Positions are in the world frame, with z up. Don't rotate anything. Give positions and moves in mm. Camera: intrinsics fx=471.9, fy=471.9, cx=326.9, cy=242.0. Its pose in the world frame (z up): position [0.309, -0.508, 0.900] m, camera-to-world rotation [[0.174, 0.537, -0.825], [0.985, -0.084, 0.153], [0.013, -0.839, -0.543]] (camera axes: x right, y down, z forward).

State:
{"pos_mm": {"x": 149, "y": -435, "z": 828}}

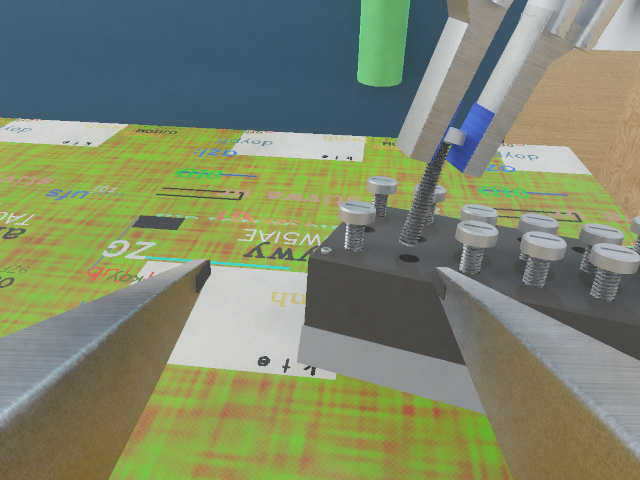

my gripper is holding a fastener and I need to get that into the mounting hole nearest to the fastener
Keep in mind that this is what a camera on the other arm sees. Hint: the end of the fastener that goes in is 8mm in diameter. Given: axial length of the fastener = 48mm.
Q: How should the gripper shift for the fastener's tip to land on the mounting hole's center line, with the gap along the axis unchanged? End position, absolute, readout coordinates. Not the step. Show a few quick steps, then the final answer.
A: Now at {"x": 149, "y": -435, "z": 828}
Move by {"x": 3, "y": 1, "z": 0}
x: 149 + 3 = 152
y: -435 + 1 = -434
z: 828 + 0 = 828
Answer: {"x": 152, "y": -434, "z": 828}
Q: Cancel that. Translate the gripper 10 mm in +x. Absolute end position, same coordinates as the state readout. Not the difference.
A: {"x": 159, "y": -435, "z": 828}
